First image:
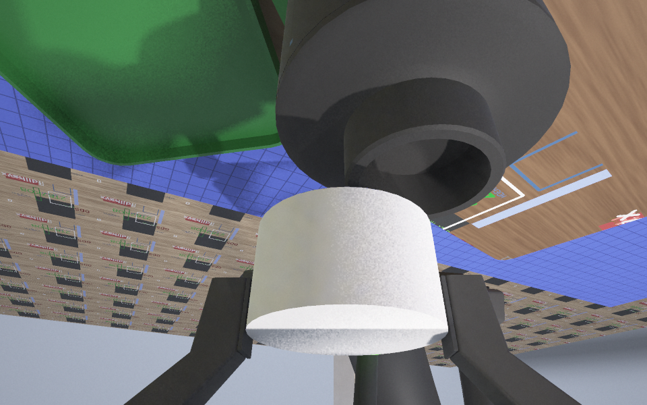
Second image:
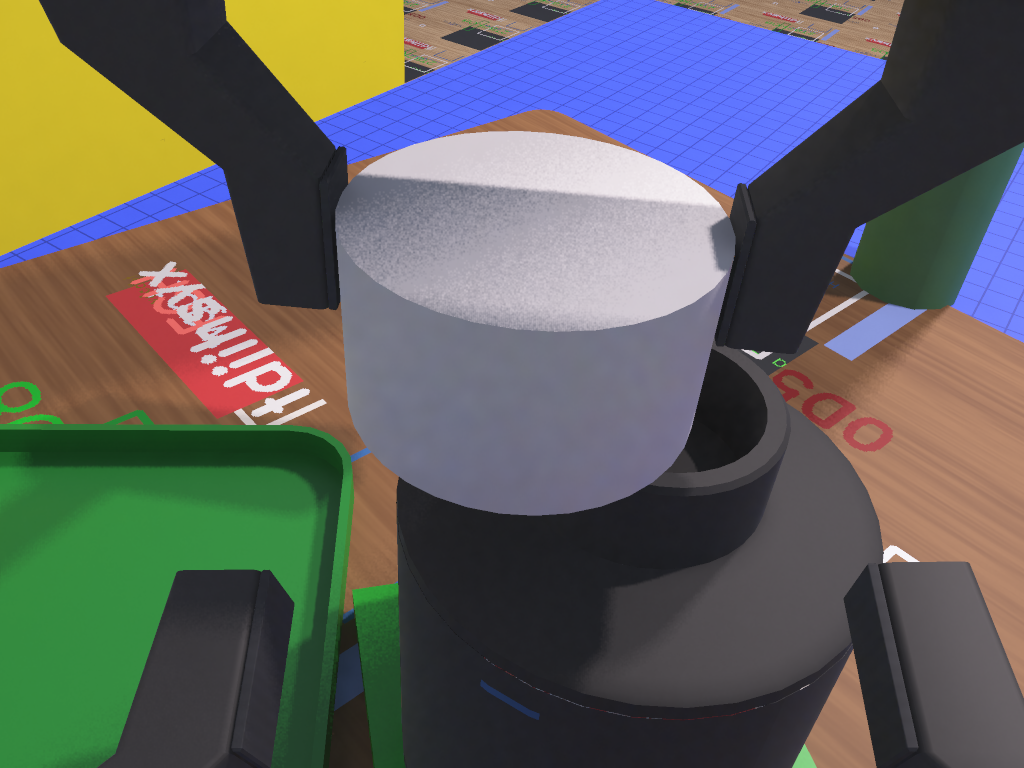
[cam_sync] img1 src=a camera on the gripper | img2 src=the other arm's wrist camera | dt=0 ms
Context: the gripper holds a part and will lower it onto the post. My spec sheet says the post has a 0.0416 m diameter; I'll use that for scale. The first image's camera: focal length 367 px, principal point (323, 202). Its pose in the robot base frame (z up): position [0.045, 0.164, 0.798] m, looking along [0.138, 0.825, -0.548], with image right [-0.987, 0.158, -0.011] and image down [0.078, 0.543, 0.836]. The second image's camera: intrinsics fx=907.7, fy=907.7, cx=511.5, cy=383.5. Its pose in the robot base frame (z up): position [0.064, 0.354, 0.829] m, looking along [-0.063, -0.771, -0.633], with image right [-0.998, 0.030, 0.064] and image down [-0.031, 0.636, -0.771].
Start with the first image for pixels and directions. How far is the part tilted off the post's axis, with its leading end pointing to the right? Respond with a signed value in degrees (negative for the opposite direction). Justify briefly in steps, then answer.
Leading end at (343, 235)
20 mm back along its center line: (345, 305)
If it were straight, that would be at (345, 305)
The difference has a component of 0.3 px to the left
At about 3.9 px/mm, that's 0.3 / 3.9 = 0.1 mm
Its rear end leans asin(0.1 / 20) = 0° that way
Answer: 0
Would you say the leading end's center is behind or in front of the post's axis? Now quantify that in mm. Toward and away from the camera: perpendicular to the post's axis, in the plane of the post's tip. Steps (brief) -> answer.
The first image: leading end at (343, 235), post at (422, 183)
The second image: leading end at (521, 389), post at (657, 395)
Let g be the gap along the axis, d the offset away from the first image's camera, and s the offset to the right in the first image
s ≈ -22.7 mm
In the first image it looks 10.9 mm out along the axis: 0.82 g + 0.57 d + 0.08 s = 10.9
In the second image it looks -3.1 mm out along the axis: 0.78 g - 0.6 d + 0.19 s = -3.1
Solving: g = 8.9 mm, d = 9.5 mm
Answer: 9.5 mm behind
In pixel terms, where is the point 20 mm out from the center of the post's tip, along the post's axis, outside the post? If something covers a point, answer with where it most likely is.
(434, 251)
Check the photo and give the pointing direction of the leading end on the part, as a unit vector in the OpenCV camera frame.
[0.01, -0.84, 0.55]
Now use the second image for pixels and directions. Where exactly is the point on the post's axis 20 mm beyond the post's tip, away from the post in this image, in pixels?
(681, 288)
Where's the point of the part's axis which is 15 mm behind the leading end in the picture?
(528, 300)
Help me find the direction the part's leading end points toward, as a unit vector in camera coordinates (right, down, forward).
[-0.06, 0.77, 0.63]
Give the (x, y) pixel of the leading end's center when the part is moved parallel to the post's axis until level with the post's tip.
(516, 435)
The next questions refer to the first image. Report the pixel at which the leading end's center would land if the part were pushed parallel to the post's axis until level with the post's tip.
(343, 209)
